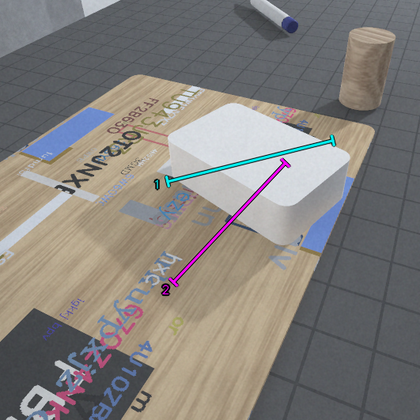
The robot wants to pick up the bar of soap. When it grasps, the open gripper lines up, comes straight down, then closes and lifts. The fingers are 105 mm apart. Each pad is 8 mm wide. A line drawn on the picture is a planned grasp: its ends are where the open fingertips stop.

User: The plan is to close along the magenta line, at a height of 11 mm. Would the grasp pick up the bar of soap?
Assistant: No
